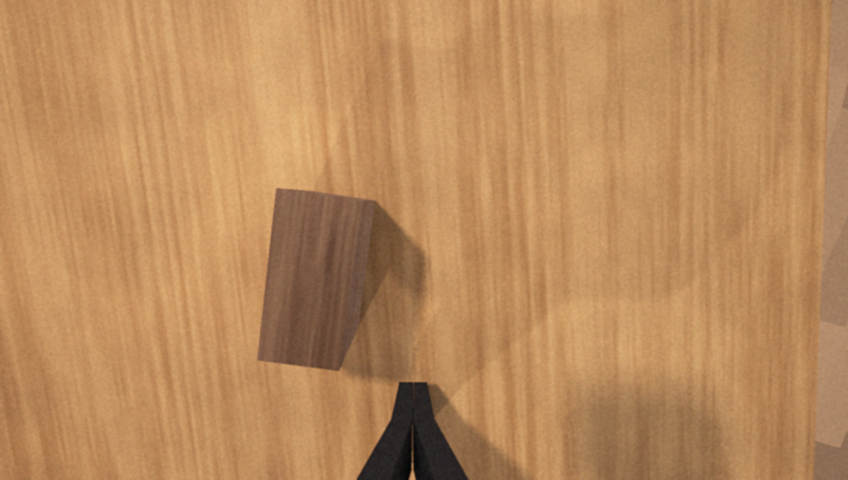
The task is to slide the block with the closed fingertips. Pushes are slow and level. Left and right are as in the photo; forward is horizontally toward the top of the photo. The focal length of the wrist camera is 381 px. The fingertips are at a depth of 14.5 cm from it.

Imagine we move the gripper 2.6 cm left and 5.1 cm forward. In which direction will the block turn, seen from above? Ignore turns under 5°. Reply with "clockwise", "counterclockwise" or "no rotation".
clockwise

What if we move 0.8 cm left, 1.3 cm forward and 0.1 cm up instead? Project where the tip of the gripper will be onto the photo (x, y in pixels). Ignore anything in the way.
(390, 376)

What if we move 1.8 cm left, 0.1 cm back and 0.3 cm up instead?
(365, 414)

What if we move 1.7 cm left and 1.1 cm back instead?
(367, 433)
